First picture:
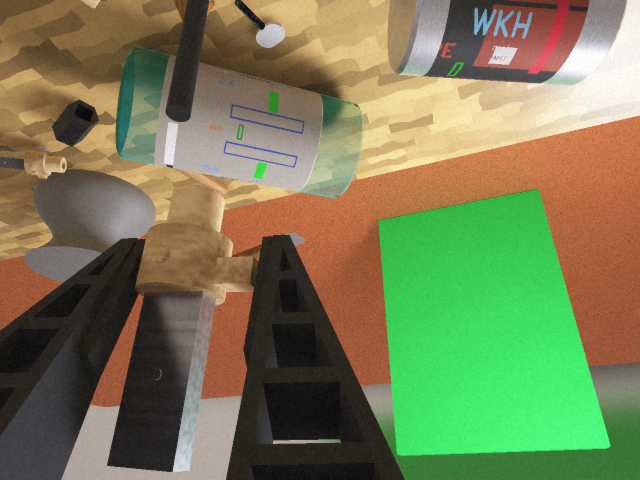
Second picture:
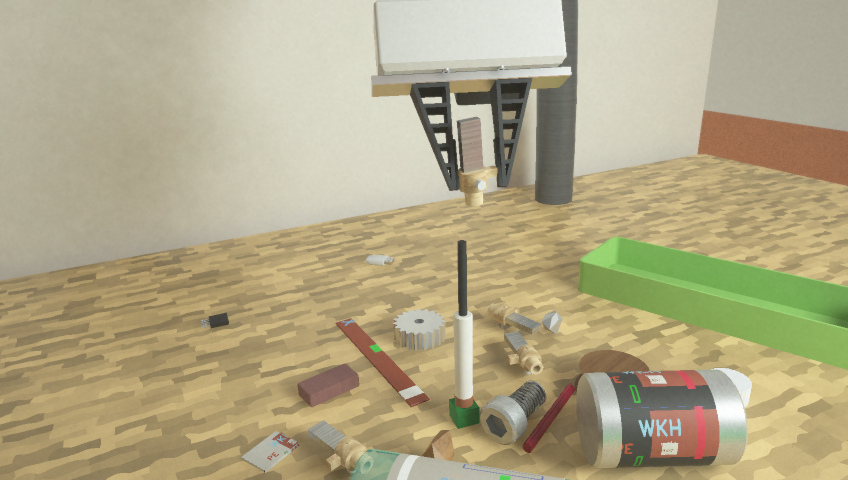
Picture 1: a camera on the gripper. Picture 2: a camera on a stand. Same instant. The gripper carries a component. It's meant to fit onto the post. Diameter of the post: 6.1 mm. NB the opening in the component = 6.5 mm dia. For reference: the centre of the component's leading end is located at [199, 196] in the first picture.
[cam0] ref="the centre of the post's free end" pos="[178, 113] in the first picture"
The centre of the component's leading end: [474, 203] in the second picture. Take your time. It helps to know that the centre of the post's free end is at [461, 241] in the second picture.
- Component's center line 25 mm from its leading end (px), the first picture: [178, 305]
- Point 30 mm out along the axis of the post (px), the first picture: [159, 215]
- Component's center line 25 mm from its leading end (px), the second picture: [471, 166]
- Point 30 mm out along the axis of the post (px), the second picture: [461, 197]
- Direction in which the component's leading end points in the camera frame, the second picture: [0.10, 0.89, 0.45]
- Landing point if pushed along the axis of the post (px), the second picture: [474, 240]
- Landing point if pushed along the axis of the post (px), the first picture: [210, 111]

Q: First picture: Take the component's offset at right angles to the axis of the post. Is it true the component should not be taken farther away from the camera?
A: No

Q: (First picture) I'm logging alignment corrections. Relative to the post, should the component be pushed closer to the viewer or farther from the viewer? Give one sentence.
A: It should be pushed farther from the viewer.

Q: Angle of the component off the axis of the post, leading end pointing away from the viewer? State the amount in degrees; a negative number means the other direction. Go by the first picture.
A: -7

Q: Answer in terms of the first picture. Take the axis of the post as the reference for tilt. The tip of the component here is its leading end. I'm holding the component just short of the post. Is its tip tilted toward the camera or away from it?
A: Toward the camera.

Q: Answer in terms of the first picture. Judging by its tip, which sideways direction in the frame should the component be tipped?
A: Left

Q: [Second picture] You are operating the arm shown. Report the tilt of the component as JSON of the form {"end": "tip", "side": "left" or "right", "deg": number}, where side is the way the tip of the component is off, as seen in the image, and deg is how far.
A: {"end": "tip", "side": "right", "deg": 3}

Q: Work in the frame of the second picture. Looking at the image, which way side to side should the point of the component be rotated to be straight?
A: Left
